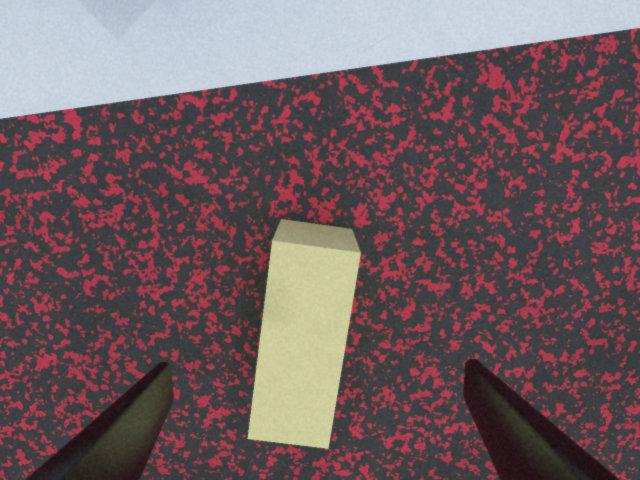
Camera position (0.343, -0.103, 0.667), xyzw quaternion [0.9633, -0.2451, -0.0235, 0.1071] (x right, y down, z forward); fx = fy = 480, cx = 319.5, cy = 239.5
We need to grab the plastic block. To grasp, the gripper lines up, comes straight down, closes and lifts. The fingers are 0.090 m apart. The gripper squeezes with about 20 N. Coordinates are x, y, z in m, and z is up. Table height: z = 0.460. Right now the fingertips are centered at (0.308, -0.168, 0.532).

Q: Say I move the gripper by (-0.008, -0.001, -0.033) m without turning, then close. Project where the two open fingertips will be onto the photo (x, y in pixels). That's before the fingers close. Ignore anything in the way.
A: (180, 347) and (418, 345)

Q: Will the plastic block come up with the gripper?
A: Yes.
